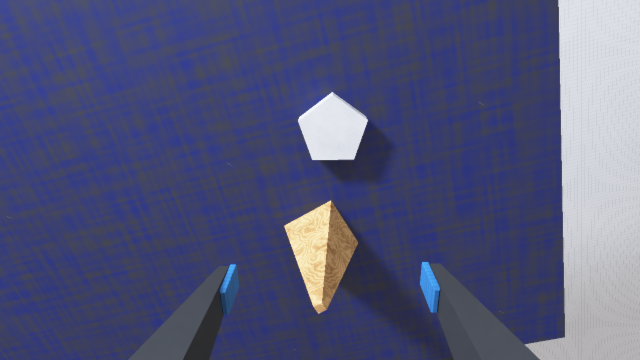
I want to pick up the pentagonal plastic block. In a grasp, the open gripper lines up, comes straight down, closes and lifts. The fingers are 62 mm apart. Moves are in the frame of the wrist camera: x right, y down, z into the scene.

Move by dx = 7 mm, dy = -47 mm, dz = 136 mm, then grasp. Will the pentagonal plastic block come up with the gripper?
No
